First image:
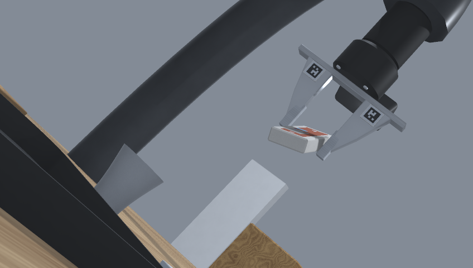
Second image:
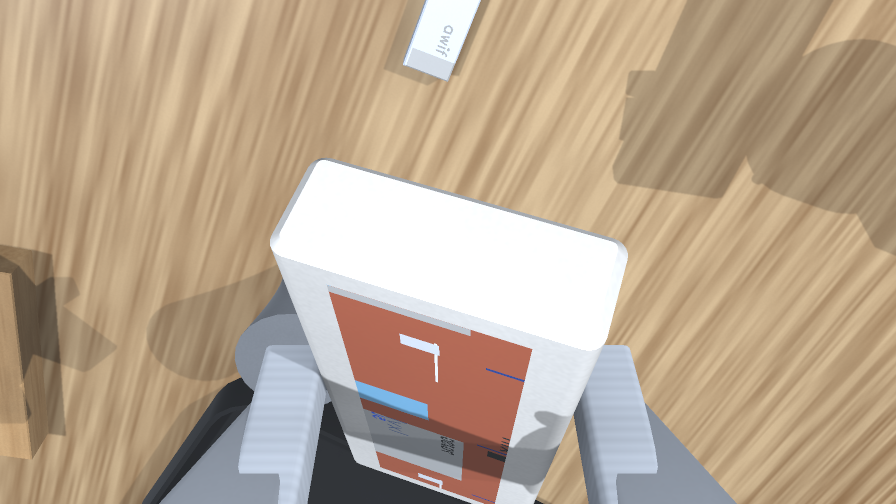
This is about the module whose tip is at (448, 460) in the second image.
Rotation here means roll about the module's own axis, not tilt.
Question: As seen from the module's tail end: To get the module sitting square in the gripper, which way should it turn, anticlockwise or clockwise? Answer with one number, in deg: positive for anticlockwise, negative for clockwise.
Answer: 19.0

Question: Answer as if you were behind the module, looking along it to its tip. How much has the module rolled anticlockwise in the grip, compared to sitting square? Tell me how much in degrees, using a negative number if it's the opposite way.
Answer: -19.0

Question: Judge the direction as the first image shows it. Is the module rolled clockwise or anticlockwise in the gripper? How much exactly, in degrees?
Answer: 19.0° anticlockwise

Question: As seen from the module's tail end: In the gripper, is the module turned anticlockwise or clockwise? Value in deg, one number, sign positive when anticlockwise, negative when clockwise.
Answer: -19.0
